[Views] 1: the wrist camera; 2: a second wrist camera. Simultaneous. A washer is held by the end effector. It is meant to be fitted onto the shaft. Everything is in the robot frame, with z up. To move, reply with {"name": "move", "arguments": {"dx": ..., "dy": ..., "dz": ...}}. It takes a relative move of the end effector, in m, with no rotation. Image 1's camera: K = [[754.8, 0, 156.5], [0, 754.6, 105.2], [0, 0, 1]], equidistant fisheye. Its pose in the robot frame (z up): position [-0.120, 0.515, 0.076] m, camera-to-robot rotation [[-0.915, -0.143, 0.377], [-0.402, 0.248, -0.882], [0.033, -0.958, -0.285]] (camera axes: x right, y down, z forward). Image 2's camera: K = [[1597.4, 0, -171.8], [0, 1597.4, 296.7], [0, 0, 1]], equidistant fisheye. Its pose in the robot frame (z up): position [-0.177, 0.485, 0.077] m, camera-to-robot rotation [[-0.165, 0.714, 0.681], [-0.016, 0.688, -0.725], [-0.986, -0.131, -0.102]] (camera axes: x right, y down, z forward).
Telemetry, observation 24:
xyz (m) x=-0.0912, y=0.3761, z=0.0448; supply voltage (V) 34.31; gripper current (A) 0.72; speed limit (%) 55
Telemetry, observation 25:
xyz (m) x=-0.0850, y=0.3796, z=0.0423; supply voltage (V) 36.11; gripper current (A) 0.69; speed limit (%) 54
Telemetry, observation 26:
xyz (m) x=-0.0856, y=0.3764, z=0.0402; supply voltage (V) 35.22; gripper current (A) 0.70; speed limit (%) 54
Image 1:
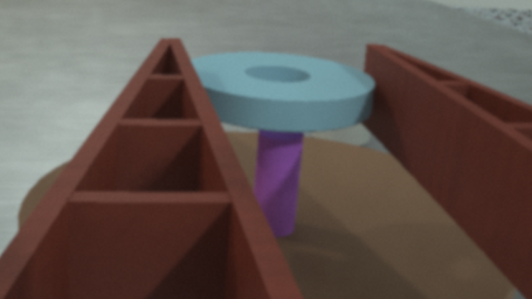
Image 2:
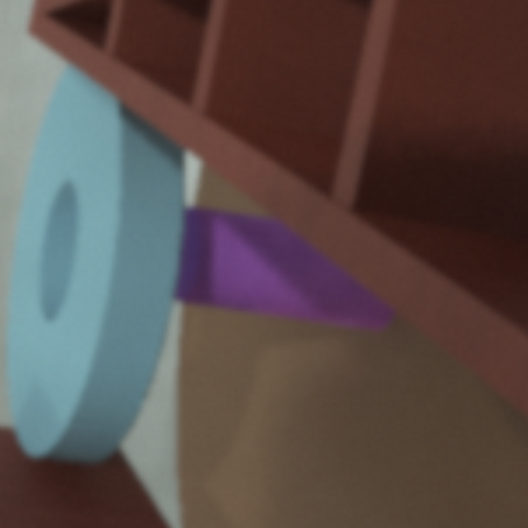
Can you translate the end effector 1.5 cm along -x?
{"name": "move", "arguments": {"dx": -0.0150, "dy": 0.0000, "dz": 0.0000}}

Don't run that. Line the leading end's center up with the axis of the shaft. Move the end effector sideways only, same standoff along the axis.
{"name": "move", "arguments": {"dx": -0.0015, "dy": -0.0003, "dz": 0.0000}}

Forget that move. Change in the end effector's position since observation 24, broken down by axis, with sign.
x=0.0056, y=0.0003, z=-0.0046
